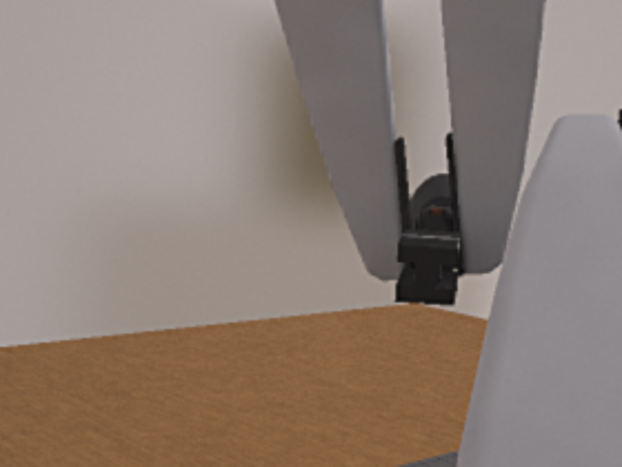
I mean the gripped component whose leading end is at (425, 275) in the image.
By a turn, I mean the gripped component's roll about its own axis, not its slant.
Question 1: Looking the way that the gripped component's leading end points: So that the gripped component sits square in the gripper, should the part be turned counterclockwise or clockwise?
Clockwise
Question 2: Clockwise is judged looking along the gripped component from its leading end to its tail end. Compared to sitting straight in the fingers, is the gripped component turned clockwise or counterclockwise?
Clockwise
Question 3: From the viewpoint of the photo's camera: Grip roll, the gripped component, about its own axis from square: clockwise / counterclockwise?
Clockwise
